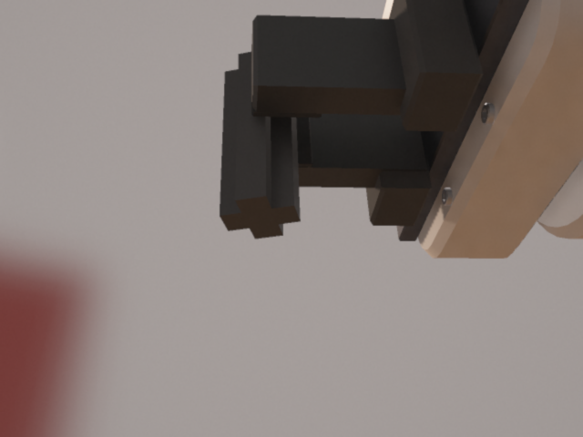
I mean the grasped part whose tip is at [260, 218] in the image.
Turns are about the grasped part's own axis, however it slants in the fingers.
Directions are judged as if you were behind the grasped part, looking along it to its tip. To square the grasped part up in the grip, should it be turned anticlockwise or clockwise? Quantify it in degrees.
16° anticlockwise
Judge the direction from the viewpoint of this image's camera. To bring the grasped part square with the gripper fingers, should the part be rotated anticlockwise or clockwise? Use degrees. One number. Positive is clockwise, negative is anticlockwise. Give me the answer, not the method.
+16
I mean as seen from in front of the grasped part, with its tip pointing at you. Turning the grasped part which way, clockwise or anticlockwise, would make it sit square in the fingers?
clockwise
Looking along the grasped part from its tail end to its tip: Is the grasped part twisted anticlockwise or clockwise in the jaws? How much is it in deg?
16° clockwise
